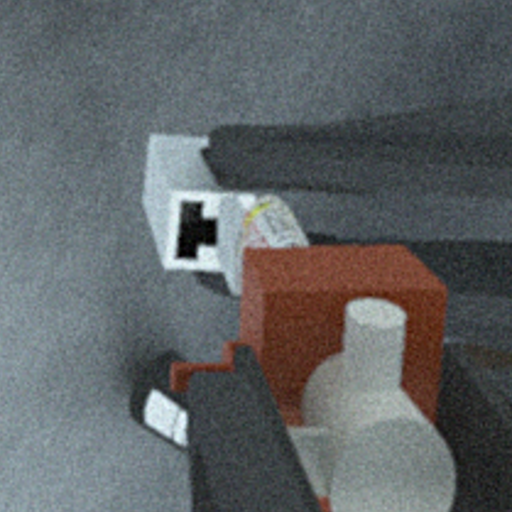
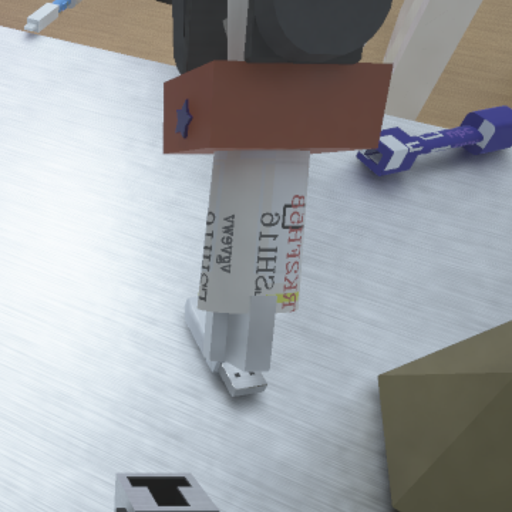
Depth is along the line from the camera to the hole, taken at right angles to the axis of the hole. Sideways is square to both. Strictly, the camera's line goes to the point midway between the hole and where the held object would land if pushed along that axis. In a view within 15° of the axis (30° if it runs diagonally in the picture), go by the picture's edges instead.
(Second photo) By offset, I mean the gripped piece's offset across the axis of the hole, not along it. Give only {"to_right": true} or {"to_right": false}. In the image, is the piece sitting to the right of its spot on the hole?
{"to_right": true}
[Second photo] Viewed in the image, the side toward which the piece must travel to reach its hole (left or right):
Left
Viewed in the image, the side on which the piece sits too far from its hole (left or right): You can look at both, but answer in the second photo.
Right
